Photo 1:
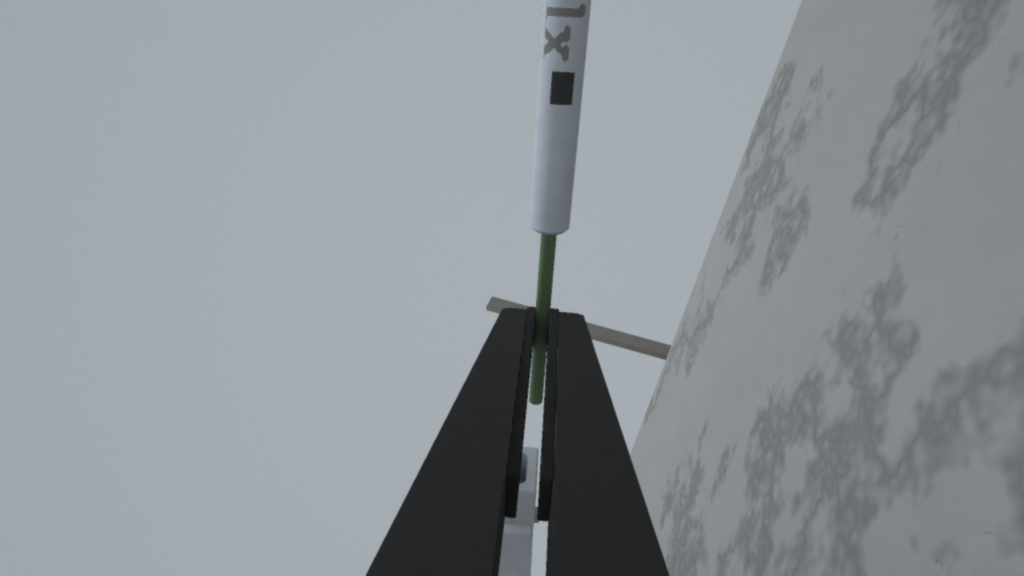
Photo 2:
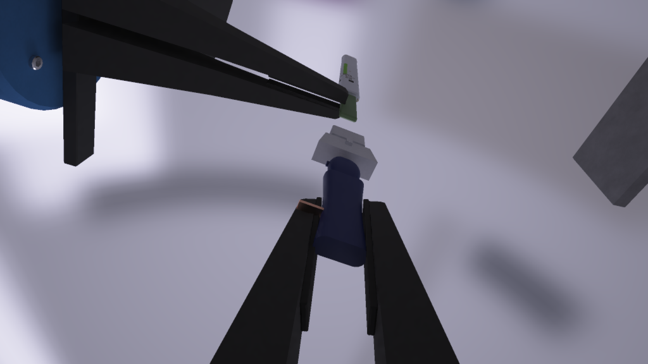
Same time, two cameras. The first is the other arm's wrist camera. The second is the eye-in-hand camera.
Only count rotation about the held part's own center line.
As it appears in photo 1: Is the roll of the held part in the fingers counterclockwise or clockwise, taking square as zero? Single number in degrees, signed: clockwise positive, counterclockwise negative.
-20
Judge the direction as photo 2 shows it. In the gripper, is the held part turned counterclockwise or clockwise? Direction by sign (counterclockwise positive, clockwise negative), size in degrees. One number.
-20
